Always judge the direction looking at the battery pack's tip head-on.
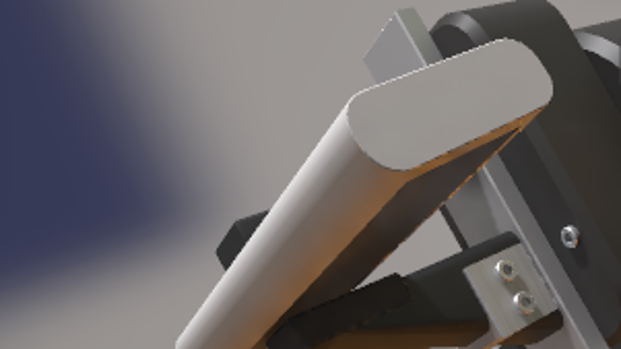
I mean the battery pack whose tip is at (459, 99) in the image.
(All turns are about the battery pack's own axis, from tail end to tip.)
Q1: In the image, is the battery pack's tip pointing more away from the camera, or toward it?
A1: Toward
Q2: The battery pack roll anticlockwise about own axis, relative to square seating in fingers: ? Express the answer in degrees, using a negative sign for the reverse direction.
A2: 6
